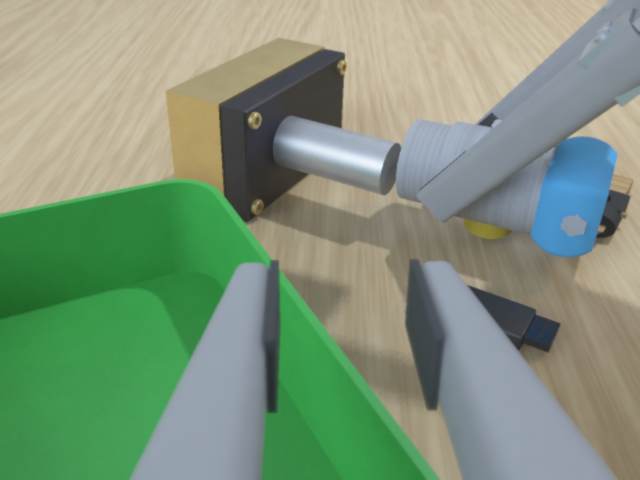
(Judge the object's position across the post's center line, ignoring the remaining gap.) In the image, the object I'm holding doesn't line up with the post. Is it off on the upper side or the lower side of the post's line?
upper

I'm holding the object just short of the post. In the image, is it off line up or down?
up

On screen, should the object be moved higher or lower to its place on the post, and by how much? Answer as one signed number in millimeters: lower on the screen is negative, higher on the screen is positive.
-6 mm

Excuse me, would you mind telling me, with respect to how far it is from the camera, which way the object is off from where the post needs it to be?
Too far from the camera

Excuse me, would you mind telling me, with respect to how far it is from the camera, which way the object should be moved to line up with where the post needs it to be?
Nearer the camera

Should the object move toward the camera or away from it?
toward

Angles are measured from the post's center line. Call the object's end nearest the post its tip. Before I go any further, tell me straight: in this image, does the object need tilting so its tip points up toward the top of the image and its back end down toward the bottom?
Yes

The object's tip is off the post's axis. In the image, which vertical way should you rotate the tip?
Up

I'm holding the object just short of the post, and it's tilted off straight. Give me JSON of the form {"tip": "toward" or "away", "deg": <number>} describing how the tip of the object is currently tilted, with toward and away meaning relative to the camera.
{"tip": "toward", "deg": 3}

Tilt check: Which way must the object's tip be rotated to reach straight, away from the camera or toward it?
The tip must be rotated 3° away from the camera.
